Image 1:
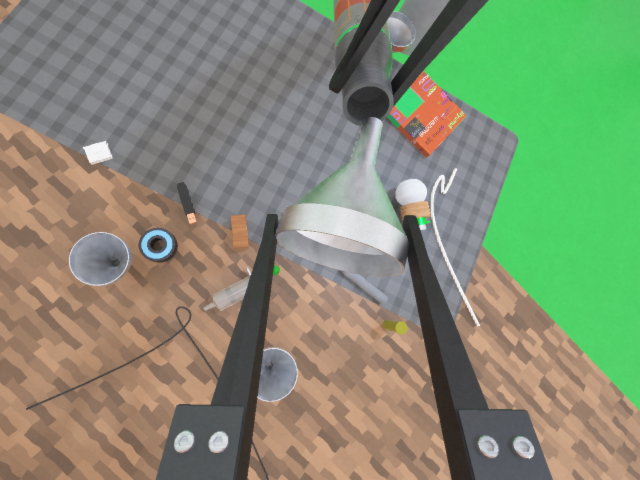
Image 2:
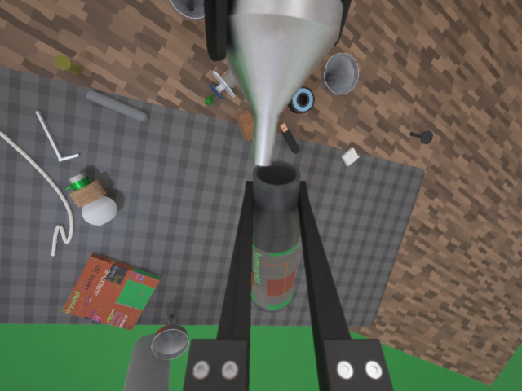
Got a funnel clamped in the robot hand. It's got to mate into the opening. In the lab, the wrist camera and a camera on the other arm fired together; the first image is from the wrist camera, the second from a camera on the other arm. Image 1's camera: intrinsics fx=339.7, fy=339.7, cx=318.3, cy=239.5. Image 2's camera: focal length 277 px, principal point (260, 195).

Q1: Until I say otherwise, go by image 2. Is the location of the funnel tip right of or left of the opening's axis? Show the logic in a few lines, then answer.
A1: Tip at (262, 164), opening at (276, 173)
Gap along the axis ≈ 1.8 mm
Pushed straight in, it lands at (262, 167)
Its miss has a component of 14.7 px left
Scale that way ≈ 2.14 px/mm
Offset = 14.7 / 2.14 = 6.9 mm
Answer: left

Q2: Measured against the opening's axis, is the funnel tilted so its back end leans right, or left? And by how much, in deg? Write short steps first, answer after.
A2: Tip at (262, 164)
50 mm back along its center line: (272, 46)
If it were straight, that would be at (262, 44)
The difference has a component of 8.7 px right
At about 2.57 px/mm, that's 8.7 / 2.57 = 3.4 mm
Its back end leans asin(3.4 / 50) = 4° that way, so its tip points left
Answer: right, 4°

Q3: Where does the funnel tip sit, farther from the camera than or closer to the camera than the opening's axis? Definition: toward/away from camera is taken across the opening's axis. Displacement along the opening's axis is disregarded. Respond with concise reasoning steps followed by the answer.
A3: Image 2: tip at (262, 164), opening at (276, 173)
Image 1: tip at (372, 123), opening at (367, 105)
Let g be the gap along the axis, d the offset away from image 2's camera, and s the offset to the right in image 2
s ≈ -6.9 mm
In image 2 it looks 4.1 mm out along the axis: 0.84 g + 0.55 d + 0.02 s = 4.1
In image 1 it looks 1.3 mm across the axis (right is positive): -0.7 d - 0.71 s = 1.3
Solving: g = 1.7 mm, d = 5.1 mm
Answer: farther

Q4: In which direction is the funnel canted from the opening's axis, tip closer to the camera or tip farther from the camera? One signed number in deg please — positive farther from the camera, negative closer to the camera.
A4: -21
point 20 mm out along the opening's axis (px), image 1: (371, 137)
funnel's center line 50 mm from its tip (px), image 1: (346, 224)
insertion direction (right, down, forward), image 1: [0.01, -0.85, 0.53]
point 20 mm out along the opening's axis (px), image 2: (278, 133)
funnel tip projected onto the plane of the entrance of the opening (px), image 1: (372, 120)
